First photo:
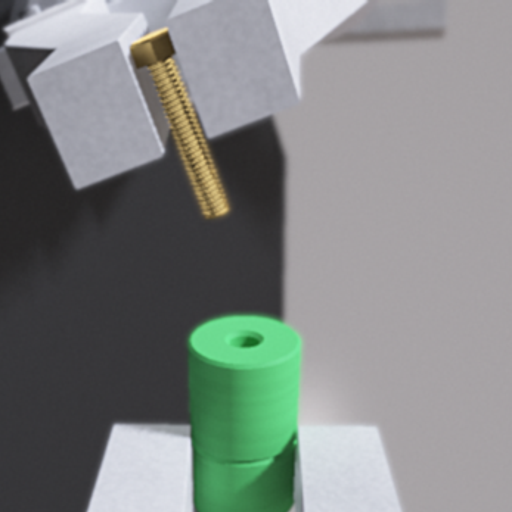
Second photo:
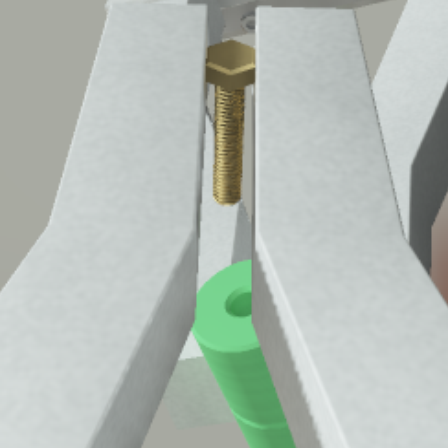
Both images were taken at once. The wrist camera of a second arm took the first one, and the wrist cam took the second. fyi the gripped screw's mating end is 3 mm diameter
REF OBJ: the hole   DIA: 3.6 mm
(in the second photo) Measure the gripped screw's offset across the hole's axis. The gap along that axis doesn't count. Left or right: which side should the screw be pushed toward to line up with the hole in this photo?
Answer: left
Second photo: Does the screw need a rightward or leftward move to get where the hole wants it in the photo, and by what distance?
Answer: Leftward, 3 mm
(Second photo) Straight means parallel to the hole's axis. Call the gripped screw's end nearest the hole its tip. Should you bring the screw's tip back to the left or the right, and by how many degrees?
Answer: The right, 17°
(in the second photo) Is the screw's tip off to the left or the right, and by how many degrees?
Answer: The left, 17°
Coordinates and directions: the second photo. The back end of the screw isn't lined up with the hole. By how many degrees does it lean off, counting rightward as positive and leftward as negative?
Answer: +17°
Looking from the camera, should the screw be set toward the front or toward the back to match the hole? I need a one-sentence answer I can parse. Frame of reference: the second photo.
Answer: It should be set toward the back.
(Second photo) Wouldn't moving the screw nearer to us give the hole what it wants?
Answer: No
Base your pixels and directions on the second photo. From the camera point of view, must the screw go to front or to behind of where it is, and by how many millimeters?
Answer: To behind, 1 mm
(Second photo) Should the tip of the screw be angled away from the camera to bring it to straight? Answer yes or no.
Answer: no
